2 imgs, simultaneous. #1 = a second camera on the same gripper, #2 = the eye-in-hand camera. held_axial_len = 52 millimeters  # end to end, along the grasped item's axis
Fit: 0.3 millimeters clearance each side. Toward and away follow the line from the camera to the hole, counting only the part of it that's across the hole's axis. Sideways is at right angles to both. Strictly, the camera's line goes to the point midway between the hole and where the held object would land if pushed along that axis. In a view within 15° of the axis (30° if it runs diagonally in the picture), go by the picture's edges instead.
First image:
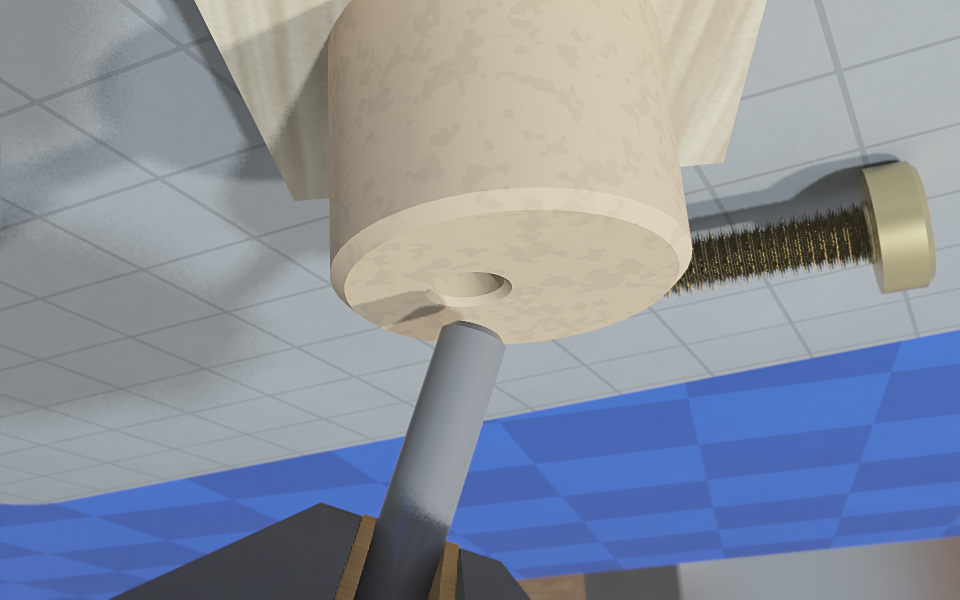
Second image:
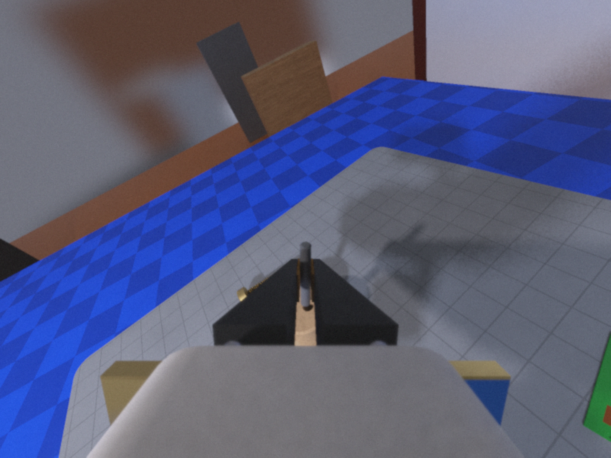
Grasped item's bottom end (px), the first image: [476, 330]
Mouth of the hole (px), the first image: [468, 290]
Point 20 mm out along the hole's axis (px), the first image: [480, 488]
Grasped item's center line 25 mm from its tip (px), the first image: [394, 582]
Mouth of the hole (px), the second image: [308, 305]
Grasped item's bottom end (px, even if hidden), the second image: [305, 303]
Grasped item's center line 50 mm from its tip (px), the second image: [305, 247]
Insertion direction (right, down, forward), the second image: [0.34, 0.68, 0.65]
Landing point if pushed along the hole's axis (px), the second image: [307, 306]
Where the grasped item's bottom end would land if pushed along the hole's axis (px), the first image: [473, 287]

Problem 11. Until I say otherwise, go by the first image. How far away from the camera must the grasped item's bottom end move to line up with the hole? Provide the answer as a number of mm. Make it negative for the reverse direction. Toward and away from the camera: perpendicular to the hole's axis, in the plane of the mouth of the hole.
1

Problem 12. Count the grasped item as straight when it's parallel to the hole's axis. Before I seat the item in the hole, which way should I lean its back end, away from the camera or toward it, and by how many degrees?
Toward the camera, by 5 degrees.

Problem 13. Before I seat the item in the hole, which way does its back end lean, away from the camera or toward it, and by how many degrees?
Away from the camera, by 5 degrees.

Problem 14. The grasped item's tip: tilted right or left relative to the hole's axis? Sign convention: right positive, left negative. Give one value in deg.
21

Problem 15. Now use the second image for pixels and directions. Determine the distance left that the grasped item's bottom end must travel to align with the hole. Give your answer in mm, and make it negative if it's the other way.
-1

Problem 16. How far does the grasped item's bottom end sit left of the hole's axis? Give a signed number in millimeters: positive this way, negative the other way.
1

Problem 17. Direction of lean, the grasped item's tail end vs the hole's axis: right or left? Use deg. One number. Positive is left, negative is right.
-21

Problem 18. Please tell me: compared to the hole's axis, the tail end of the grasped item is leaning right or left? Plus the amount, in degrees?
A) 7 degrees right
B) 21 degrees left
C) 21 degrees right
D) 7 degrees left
C
